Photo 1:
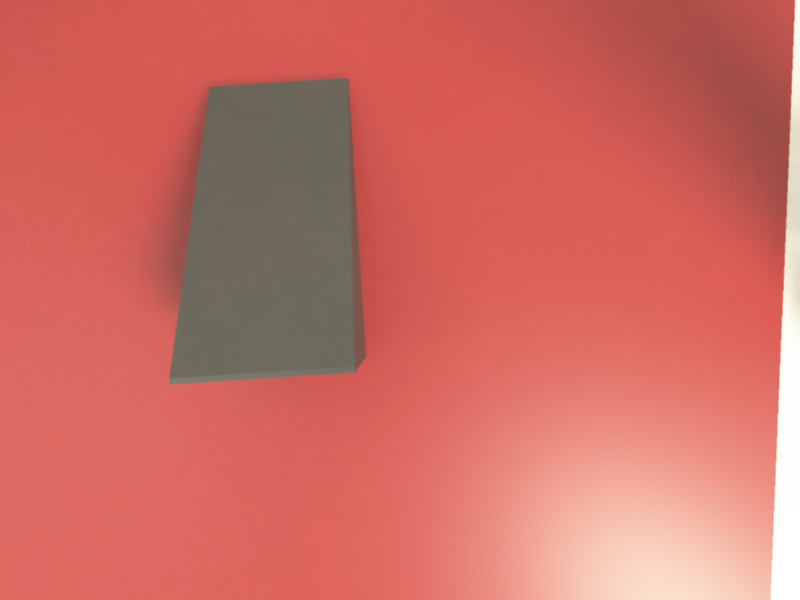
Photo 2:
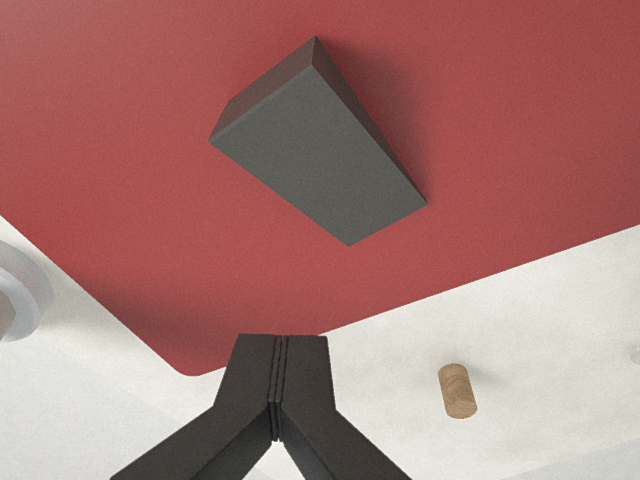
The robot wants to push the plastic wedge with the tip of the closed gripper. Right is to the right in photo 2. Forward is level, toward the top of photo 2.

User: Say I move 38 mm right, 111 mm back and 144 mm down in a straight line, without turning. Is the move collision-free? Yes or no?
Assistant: Yes
